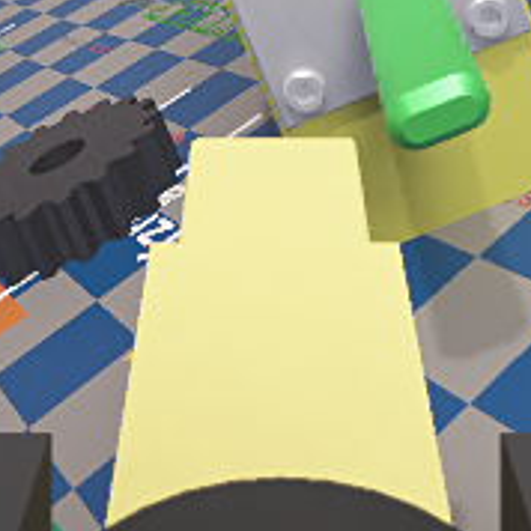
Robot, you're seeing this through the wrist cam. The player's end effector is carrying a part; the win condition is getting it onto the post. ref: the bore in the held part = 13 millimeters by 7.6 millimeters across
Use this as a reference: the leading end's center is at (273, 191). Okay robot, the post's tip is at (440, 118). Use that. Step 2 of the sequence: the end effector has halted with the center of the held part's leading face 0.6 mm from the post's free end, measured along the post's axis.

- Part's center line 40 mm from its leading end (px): (277, 499)
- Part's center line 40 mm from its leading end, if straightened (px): (274, 465)
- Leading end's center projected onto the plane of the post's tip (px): (273, 188)
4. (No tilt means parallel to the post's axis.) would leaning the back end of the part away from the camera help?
no
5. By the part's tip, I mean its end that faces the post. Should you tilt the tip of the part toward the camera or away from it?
away
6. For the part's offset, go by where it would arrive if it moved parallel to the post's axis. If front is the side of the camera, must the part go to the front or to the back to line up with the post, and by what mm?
To the front, 4.8 mm.
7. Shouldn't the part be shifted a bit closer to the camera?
Yes
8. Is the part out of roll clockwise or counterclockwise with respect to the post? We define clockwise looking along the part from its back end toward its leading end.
Clockwise
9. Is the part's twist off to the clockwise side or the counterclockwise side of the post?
clockwise
